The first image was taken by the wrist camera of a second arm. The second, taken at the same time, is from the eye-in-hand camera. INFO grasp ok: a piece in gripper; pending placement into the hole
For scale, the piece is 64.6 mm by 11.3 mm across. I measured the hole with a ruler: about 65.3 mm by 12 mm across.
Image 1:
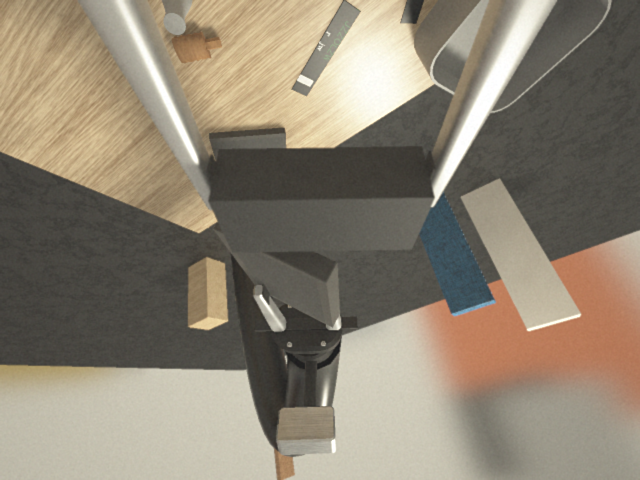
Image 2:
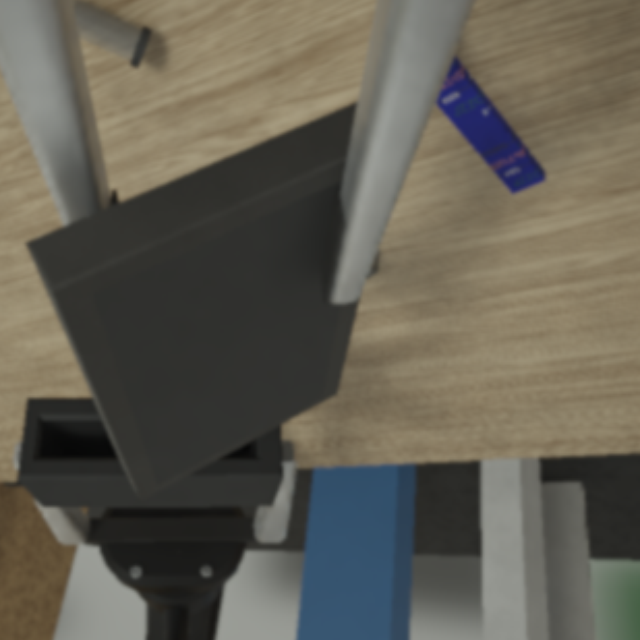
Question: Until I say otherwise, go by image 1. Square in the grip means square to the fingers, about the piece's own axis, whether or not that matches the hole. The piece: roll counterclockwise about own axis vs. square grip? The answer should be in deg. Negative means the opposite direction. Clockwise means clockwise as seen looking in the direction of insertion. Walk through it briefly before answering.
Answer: Across its tip, its midline runs from (267, 253) to (278, 236)
Square in the fingers, that would run from (272, 254) to (273, 235)
So it's rolled about 29° counterclockwise
Answer: 29
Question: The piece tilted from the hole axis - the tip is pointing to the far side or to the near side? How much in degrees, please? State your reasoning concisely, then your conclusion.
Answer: Tip at (272, 244)
50 mm back along its center line: (288, 279)
If it were straight, that would be at (283, 286)
The difference has a component of 5.8 px to the far side
At about 1.47 px/mm, that's 5.8 / 1.47 = 3.9 mm
Its tail end leans asin(3.9 / 50) = 4° that way, so its tip points to the near side
Answer: near side, 4°
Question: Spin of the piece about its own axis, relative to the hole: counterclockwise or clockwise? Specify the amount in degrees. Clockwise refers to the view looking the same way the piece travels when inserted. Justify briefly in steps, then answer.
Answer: Across its tip, its midline runs from (267, 253) to (278, 236)
Matched to the hole, that would run from (272, 254) to (273, 235)
So it's rolled about 29° counterclockwise
Answer: counterclockwise, 29°
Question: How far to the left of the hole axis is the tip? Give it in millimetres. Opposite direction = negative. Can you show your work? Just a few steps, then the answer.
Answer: Tip at (272, 244), hole at (324, 228)
Gap along the axis ≈ 10.6 mm
Pushed straight in, it lands at (269, 232)
Its miss has a component of 54.7 px left
Scale that way ≈ 2.18 px/mm
Offset = 54.7 / 2.18 = 25.1 mm
Answer: 25.1
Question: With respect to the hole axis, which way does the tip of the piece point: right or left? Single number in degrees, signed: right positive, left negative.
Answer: -4
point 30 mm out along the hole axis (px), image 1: (324, 259)
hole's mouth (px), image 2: (148, 437)
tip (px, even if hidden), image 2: (233, 430)
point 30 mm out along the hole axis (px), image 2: (140, 399)
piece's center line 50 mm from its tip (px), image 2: (228, 337)
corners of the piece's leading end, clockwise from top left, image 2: (126, 468), (315, 368), (334, 394), (142, 499)
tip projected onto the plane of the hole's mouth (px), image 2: (231, 442)
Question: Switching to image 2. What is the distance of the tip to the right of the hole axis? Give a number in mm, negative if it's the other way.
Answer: 24.9
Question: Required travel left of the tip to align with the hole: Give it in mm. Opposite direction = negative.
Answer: 24.9
